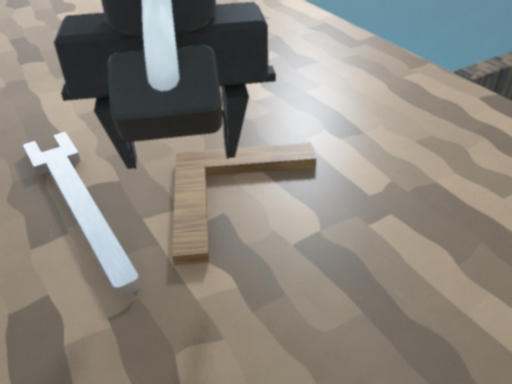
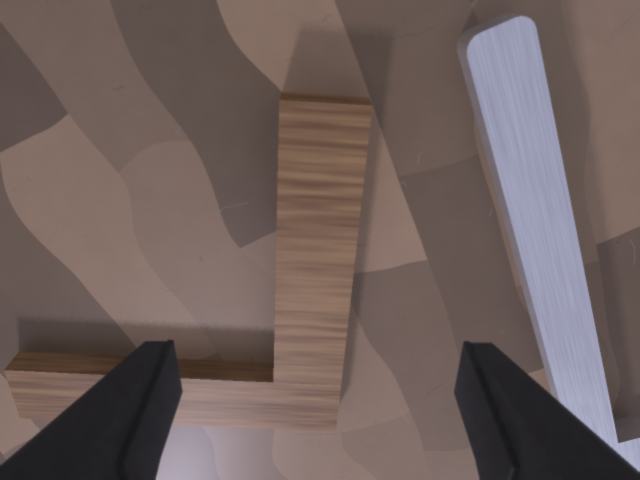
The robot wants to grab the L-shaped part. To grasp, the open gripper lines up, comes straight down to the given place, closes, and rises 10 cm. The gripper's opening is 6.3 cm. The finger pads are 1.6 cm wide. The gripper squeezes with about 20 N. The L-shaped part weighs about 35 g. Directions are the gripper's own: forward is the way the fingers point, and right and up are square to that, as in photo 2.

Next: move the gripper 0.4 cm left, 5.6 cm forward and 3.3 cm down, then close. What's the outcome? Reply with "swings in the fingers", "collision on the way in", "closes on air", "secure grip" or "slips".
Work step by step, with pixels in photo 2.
Open fingertips: [219, 325] and [394, 326]
Their height above the table: 0.4 cm
Way in: clear.
The fingers overlap it by 0.6 cm from their tips.
Width at the pads: 2.5 cm
Once gripped, the pads press on it head-on.
Weight: about 35 g
Center of mass: [236, 336], 2.7 cm horizontally from the middle of where it's gripped
The pads can hold that.
Answer: secure grip

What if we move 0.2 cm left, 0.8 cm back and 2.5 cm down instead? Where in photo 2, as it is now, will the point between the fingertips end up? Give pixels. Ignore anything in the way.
[311, 470]

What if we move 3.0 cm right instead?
[453, 367]

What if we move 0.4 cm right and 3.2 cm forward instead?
[333, 286]

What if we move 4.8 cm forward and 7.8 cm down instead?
[318, 428]

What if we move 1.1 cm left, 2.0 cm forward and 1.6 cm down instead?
[279, 359]

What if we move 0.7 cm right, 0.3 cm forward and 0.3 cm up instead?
[349, 349]

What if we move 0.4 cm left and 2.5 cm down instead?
[302, 441]
